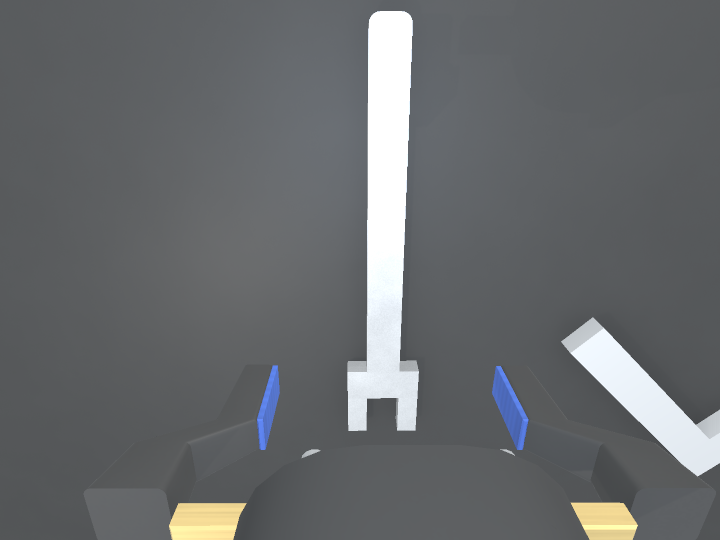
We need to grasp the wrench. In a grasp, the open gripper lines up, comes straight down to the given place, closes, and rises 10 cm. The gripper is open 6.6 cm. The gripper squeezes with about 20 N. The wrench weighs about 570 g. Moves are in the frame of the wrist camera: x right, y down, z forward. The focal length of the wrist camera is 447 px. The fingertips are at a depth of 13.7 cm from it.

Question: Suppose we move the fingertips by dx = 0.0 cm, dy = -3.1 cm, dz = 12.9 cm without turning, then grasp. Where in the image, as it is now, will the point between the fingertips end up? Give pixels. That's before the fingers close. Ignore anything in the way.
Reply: (374, 274)

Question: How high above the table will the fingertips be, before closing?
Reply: 0.8 cm

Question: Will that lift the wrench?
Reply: Yes.

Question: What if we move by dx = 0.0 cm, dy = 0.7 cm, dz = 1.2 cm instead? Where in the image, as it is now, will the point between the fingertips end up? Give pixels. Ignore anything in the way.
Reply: (384, 392)

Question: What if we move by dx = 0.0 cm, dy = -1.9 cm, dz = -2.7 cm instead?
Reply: (393, 327)

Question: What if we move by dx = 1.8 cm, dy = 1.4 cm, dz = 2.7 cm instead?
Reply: (431, 399)

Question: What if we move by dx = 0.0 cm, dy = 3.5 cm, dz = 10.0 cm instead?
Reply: (375, 399)

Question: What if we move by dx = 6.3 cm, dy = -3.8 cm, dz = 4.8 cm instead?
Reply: (532, 258)

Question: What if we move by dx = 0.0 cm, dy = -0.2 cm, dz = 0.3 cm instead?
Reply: (386, 369)

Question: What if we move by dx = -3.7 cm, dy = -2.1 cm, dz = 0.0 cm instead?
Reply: (266, 310)

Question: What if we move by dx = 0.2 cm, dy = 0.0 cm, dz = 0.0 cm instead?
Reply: (391, 377)
